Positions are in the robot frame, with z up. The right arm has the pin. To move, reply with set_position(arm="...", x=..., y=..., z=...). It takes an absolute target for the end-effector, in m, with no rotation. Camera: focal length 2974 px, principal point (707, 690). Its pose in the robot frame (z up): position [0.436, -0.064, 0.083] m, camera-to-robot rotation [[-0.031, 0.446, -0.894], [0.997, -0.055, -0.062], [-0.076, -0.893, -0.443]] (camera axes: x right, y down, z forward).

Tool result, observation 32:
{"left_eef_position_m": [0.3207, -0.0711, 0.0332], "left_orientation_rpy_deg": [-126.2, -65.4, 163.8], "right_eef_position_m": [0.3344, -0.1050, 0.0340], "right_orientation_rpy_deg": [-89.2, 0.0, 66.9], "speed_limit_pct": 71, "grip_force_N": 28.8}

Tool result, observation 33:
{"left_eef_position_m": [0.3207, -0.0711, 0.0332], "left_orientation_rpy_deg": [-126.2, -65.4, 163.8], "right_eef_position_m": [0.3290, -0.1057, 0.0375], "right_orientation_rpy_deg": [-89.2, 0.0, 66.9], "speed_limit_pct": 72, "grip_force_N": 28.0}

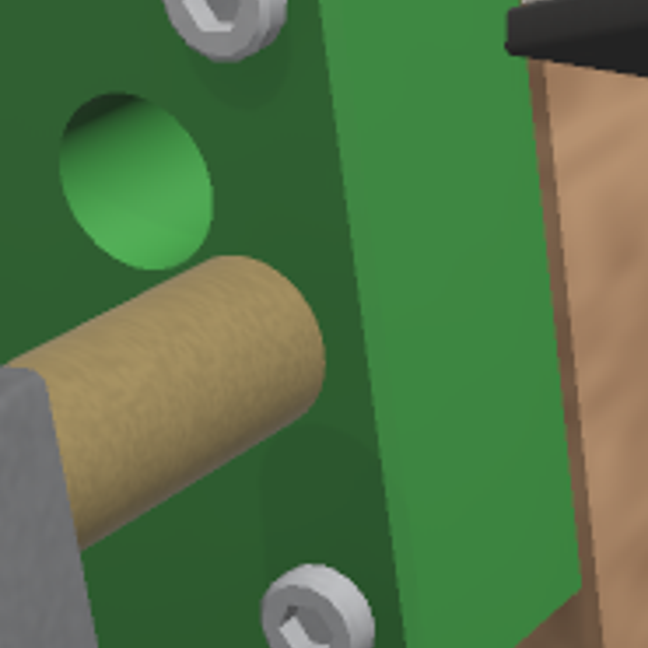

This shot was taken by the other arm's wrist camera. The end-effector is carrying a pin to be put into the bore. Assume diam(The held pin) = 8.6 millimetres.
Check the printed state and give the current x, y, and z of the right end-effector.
[0.3290, -0.1057, 0.0375]
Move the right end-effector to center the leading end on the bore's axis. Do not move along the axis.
set_position(arm="right", x=0.3251, y=-0.1148, z=0.0429)
